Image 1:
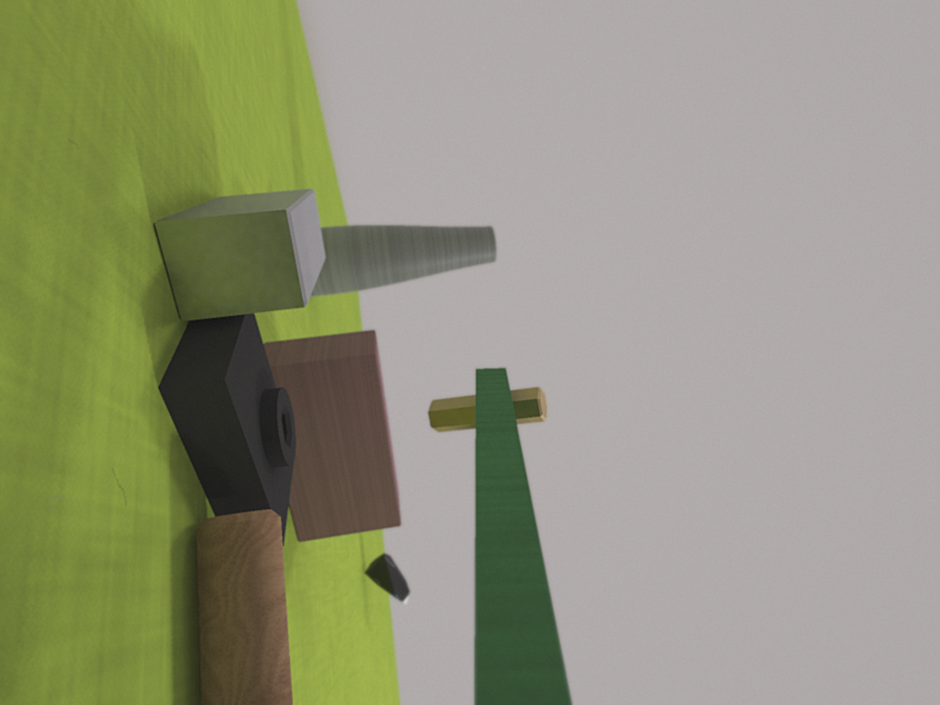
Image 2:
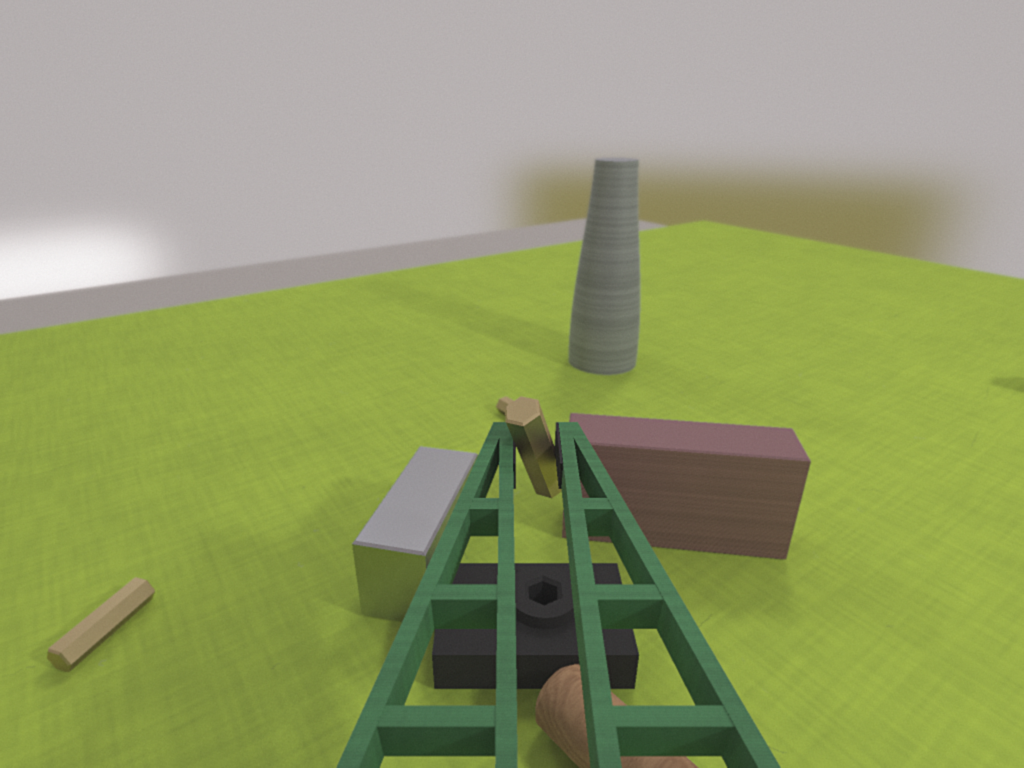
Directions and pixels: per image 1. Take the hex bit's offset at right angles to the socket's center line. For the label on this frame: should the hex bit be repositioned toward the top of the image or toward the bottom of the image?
Top
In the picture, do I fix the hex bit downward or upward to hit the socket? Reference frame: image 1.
Fix it upward in the picture.
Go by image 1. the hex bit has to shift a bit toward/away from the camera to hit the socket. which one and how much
away, 2 mm
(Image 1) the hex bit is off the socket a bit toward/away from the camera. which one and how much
toward, 2 mm
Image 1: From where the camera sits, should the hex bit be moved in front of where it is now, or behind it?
behind
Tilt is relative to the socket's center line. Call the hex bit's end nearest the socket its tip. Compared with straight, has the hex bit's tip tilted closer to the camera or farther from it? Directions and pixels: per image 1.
Farther from the camera.
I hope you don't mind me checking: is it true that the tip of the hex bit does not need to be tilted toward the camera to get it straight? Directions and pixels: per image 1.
No
